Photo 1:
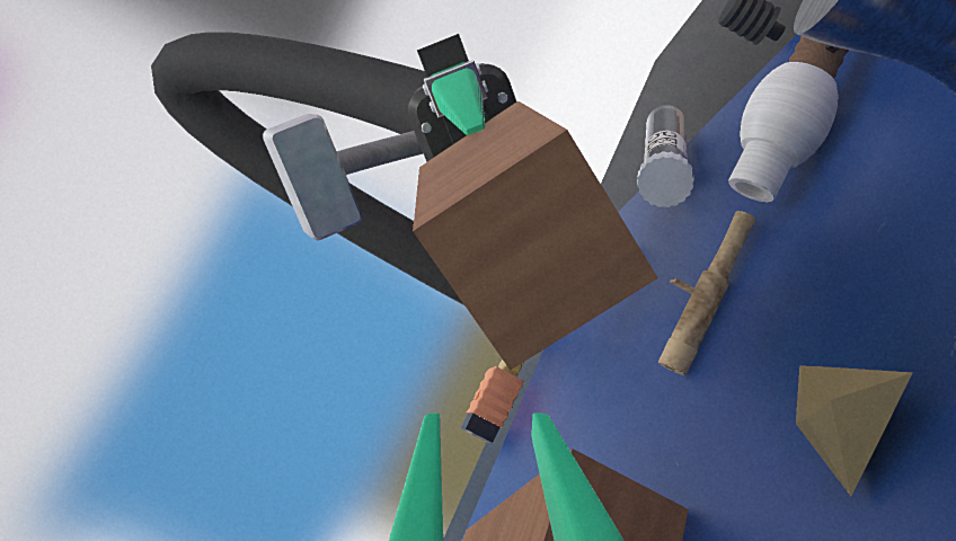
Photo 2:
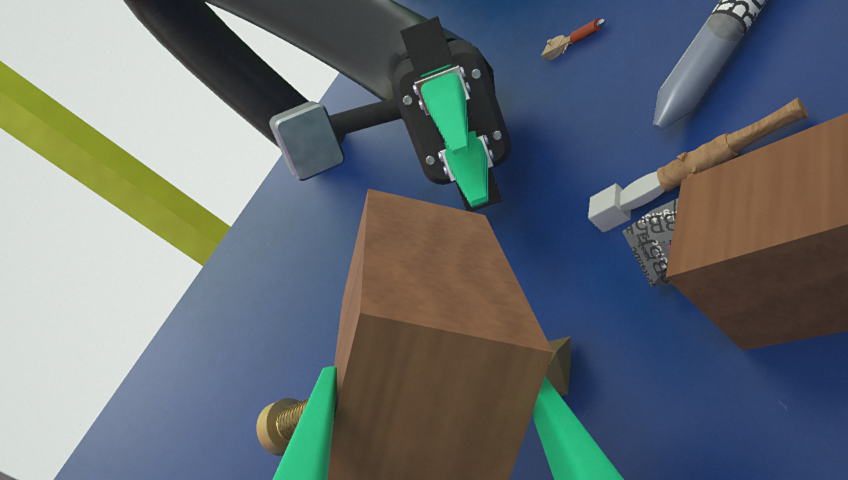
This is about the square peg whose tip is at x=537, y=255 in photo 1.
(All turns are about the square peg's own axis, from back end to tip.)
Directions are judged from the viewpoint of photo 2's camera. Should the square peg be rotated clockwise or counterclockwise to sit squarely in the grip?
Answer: counterclockwise
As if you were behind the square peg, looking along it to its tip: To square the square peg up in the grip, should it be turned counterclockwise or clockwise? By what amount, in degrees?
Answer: 12° counterclockwise
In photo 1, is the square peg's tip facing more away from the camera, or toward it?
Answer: toward
